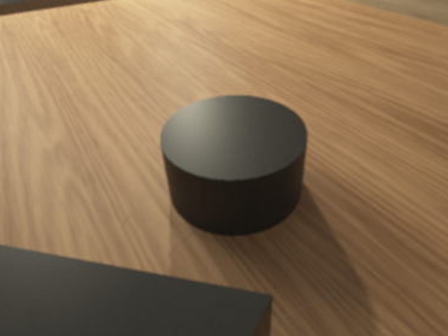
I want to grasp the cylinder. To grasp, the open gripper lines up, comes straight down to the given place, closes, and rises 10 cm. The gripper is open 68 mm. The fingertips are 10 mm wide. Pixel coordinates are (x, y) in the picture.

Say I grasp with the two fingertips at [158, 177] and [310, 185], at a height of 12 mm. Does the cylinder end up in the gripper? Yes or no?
Yes
